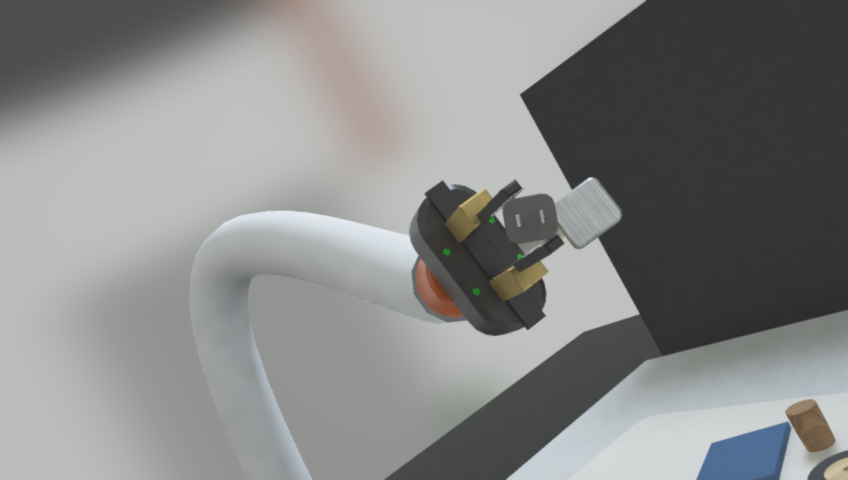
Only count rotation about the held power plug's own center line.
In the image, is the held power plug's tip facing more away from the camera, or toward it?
toward
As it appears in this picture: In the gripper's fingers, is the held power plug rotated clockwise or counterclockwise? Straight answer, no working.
clockwise
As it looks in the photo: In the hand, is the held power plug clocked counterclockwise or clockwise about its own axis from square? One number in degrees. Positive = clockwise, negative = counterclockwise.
+27
